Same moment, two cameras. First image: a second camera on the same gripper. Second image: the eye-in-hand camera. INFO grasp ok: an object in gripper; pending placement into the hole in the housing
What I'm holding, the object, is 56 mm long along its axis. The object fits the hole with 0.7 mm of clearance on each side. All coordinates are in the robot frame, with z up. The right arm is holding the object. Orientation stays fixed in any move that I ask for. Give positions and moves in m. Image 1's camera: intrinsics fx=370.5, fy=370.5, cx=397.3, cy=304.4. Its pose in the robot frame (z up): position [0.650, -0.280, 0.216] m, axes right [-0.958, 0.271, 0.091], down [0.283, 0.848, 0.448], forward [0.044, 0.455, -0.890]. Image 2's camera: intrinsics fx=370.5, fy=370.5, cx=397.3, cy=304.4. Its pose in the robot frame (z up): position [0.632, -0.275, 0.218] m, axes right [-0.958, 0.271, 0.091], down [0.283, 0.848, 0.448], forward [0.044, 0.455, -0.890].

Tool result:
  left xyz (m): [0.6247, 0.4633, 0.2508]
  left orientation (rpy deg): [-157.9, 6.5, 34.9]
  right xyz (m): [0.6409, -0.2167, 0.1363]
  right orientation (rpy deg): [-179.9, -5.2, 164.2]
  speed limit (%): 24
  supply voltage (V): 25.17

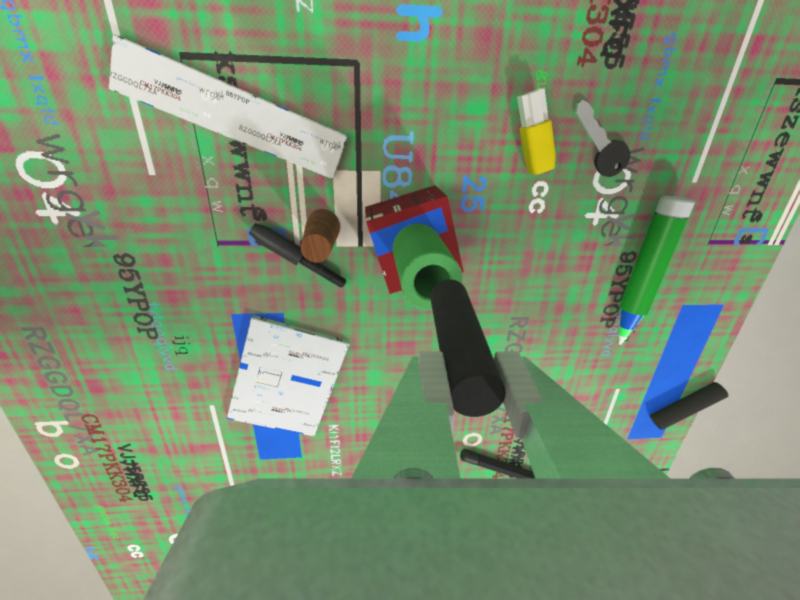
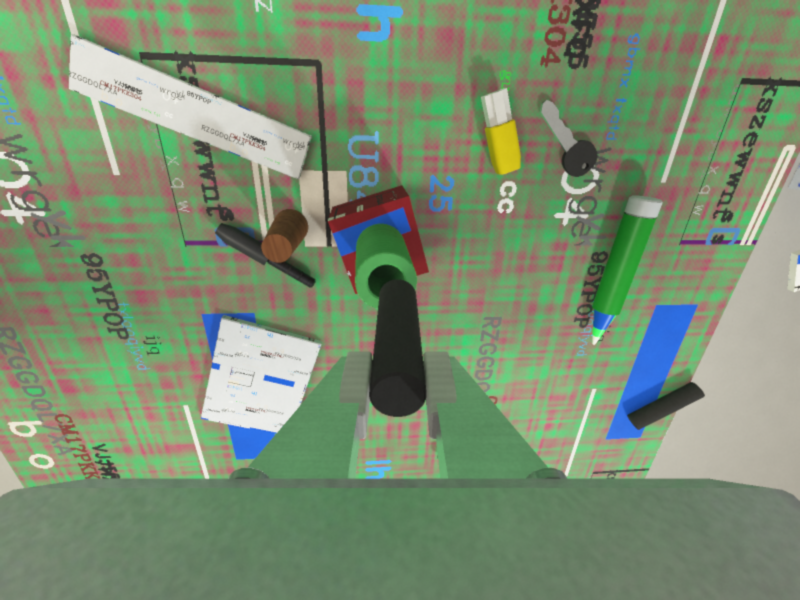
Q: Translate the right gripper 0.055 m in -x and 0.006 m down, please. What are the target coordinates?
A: [0.5859, -0.2167, 0.1303]
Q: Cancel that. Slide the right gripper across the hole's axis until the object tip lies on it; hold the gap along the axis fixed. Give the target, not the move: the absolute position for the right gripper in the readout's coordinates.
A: [0.6444, -0.2166, 0.1363]
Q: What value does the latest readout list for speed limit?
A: 24%
